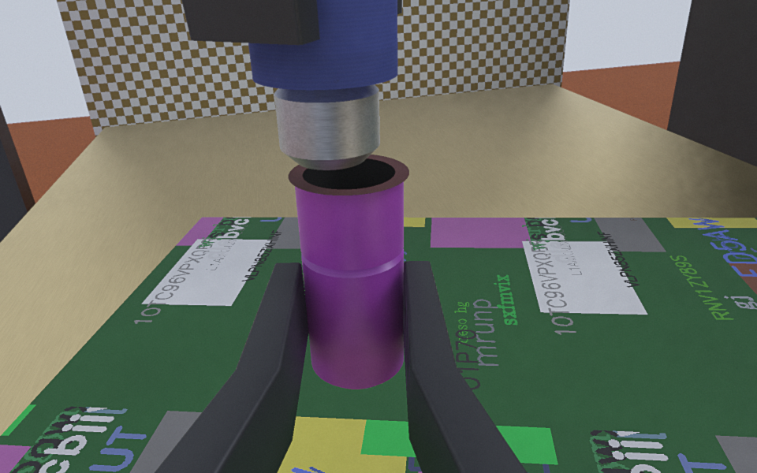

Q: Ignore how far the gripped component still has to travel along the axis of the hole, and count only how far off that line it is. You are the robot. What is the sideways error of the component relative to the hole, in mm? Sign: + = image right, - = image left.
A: -3.0 mm
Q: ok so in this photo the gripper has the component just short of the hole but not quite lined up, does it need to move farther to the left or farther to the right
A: farther to the right
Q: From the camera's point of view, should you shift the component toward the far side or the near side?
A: The far side
